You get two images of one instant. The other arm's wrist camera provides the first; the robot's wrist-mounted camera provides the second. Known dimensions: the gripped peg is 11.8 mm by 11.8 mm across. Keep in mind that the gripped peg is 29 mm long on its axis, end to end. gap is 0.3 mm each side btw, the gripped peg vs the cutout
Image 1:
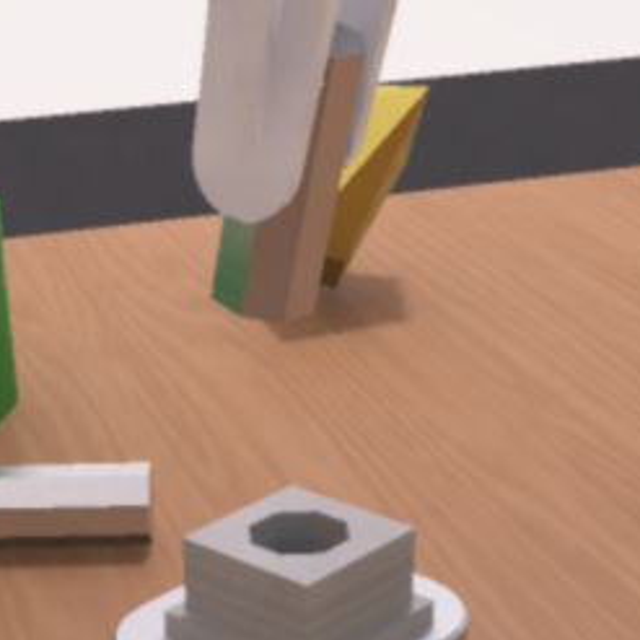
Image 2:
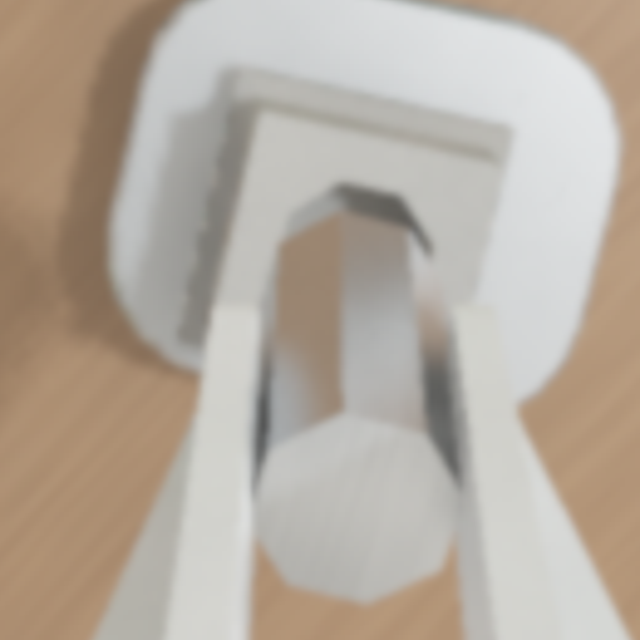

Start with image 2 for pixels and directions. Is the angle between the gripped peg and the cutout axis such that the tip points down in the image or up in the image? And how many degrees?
14° up

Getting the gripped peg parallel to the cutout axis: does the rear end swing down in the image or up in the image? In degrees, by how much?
14° up

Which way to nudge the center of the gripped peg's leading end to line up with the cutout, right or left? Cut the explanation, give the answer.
right

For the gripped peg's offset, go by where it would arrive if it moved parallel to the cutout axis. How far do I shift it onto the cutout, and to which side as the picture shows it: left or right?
2 mm to the right

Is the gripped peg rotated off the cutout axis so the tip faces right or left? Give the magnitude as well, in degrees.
3° right

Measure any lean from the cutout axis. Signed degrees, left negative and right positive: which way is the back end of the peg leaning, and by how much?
-3°

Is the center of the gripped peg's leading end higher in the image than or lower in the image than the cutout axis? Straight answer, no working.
higher

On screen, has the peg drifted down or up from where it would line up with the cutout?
Up

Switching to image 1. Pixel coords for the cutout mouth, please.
(298, 532)

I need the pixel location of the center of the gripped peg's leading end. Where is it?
(262, 295)

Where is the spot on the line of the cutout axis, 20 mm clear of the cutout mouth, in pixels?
(298, 377)

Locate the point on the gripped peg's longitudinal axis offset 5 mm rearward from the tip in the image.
(269, 254)

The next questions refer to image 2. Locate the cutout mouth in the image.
(354, 259)

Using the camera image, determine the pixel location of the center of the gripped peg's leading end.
(350, 294)

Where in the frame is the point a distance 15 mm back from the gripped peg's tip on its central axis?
(353, 396)

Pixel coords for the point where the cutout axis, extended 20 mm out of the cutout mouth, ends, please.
(372, 311)

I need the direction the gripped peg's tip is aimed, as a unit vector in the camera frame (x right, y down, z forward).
[0.00, -0.38, 0.93]

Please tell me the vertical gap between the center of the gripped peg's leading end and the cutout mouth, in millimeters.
30

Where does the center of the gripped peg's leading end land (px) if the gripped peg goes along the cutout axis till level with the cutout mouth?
(326, 219)

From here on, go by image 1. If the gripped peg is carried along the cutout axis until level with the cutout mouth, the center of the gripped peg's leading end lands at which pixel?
(266, 534)

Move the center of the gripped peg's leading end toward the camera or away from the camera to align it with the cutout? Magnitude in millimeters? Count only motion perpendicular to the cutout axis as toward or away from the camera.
0 mm
